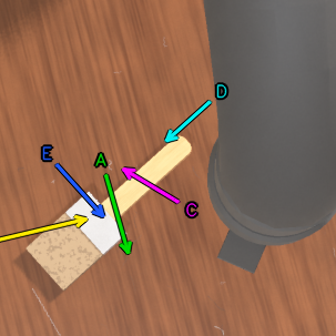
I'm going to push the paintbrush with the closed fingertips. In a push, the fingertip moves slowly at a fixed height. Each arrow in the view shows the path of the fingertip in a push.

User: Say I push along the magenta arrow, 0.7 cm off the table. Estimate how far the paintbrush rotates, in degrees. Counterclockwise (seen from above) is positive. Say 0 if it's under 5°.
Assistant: 24
